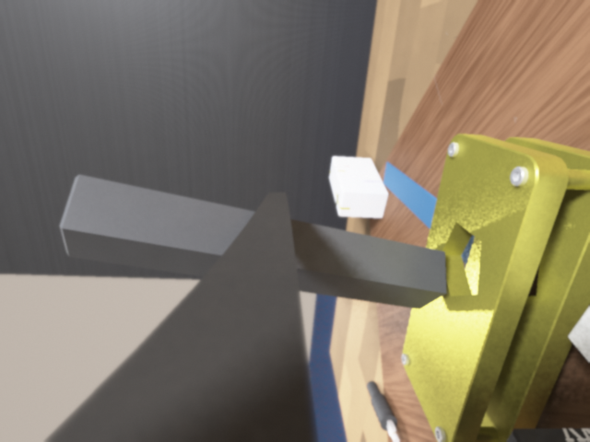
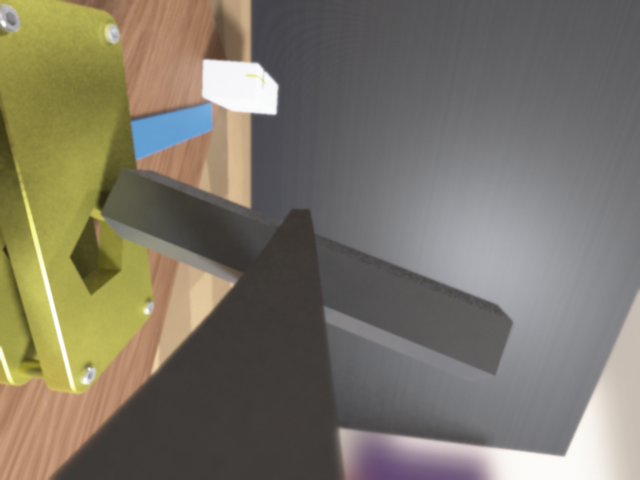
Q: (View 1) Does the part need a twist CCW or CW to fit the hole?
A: It needs a 22° twist CW.
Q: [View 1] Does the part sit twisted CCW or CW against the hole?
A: It sits twisted 22° CCW.
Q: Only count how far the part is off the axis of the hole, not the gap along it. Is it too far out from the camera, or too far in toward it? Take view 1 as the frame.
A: Too far out from the camera, 16.2 mm.
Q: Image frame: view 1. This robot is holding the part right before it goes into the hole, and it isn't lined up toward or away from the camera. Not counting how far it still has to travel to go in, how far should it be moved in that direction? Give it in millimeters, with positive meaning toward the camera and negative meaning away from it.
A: +16.2 mm
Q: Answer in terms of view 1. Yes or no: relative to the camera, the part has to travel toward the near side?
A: Yes
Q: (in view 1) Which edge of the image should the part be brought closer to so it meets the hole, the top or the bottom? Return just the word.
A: top
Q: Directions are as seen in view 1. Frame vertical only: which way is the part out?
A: Toward the bottom
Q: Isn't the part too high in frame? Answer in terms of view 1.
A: No
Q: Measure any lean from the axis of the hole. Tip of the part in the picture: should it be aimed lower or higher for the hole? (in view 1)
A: higher
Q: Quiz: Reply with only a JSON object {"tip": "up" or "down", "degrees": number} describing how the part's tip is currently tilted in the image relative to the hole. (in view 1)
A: {"tip": "down", "degrees": 7}
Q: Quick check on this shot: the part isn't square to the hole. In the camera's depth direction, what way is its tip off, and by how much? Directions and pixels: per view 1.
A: Away from the camera, 14°
